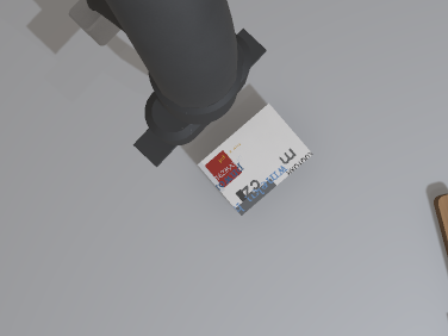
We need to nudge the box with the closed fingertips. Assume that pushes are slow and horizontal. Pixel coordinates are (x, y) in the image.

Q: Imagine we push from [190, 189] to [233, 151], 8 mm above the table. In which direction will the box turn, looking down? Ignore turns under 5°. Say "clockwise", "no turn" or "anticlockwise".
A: clockwise
